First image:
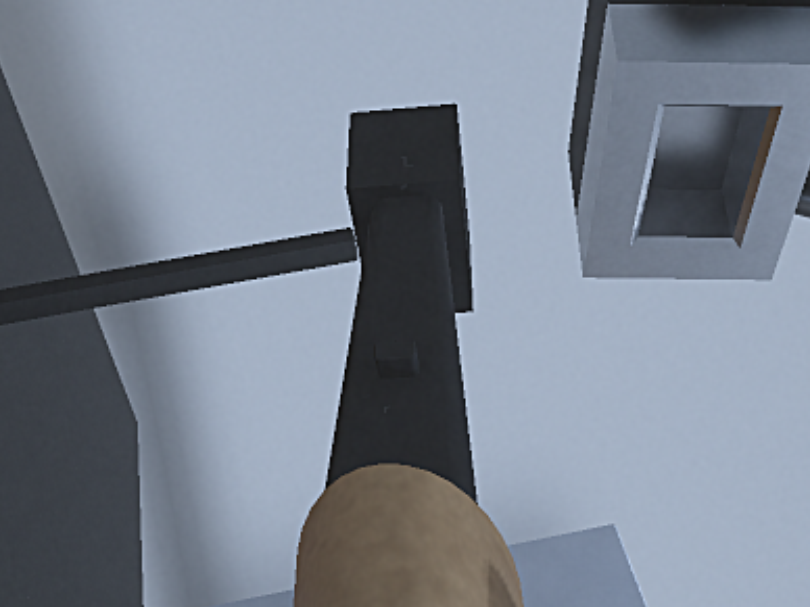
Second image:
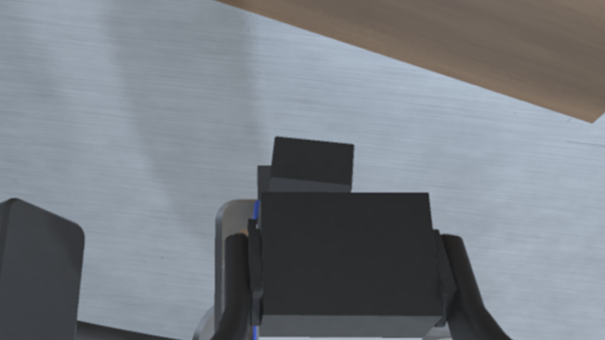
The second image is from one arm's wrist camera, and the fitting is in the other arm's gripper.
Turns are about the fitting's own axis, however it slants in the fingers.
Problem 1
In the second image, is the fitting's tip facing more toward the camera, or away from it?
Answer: toward
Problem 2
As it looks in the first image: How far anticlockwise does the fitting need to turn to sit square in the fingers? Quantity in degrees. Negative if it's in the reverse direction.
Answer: -6.6
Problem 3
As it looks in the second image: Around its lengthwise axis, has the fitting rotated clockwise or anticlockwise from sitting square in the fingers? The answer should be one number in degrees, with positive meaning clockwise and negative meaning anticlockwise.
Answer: 6.6
